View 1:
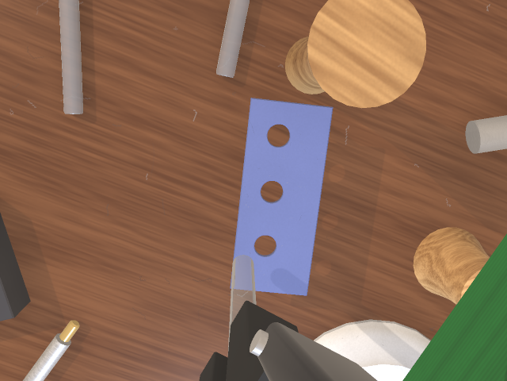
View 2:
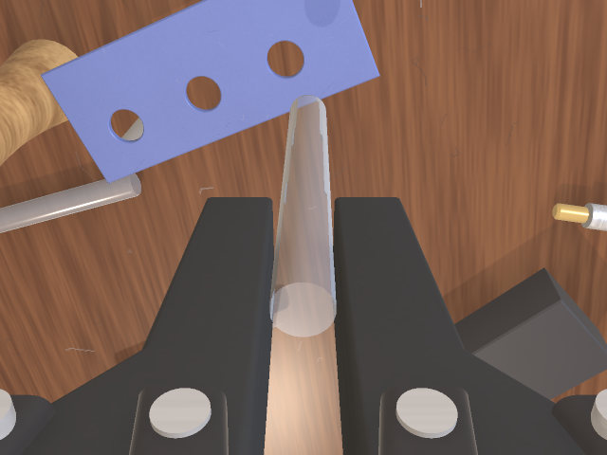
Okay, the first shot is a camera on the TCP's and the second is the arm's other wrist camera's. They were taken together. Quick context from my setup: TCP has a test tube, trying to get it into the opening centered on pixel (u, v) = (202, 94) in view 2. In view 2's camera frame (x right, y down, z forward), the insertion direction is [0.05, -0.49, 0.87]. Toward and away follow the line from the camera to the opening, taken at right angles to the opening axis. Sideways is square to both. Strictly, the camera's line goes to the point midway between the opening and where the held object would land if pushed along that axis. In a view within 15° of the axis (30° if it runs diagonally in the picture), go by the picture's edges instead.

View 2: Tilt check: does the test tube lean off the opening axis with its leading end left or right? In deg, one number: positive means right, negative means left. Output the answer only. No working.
-2
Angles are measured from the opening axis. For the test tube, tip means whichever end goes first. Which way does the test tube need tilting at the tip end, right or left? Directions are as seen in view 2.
Right
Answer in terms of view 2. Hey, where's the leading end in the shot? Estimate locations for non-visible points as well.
(308, 111)
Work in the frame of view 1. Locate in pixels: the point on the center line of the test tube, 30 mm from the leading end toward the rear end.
(243, 295)
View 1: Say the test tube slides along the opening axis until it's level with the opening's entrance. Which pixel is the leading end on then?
(242, 251)
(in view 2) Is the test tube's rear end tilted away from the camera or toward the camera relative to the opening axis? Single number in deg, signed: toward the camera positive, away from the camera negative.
+1
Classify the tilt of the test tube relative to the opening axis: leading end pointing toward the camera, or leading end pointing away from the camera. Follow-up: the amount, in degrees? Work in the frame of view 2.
away, 1°
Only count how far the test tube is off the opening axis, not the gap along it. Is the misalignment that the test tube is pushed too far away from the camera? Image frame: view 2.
No
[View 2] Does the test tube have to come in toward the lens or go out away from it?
out
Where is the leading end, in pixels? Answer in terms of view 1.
(243, 264)
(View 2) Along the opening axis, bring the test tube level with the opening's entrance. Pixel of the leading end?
(311, 89)
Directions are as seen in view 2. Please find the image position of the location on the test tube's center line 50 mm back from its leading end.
(305, 208)
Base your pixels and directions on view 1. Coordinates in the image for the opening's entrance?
(271, 191)
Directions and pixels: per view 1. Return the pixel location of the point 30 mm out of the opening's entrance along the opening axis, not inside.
(277, 207)
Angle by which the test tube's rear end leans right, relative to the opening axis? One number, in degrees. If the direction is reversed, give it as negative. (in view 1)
-1
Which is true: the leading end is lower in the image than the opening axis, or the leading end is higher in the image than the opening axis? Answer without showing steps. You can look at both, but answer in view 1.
lower
